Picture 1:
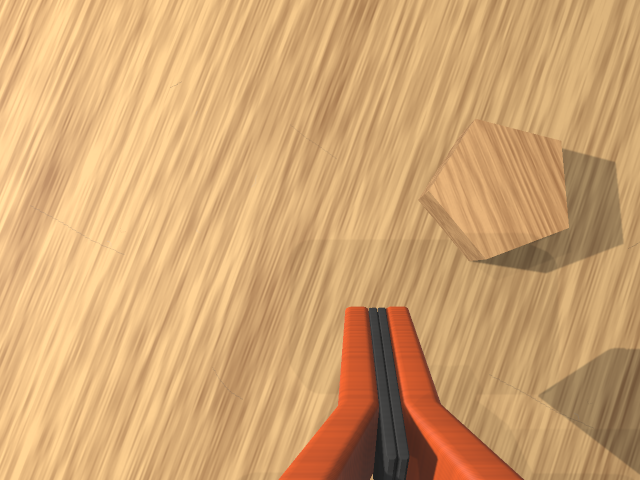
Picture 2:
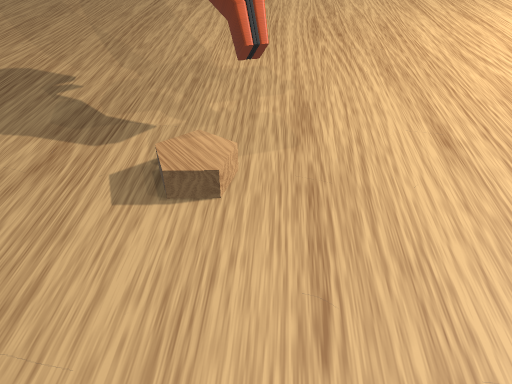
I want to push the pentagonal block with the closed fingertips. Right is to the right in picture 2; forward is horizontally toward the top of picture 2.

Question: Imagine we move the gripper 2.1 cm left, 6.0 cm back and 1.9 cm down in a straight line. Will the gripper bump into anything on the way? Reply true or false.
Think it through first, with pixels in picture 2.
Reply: Path of the gripper's tip: (252, 52) to (205, 136)
Height above the table: 4.8 cm to 2.9 cm
Nothing is in the way.
Answer: false
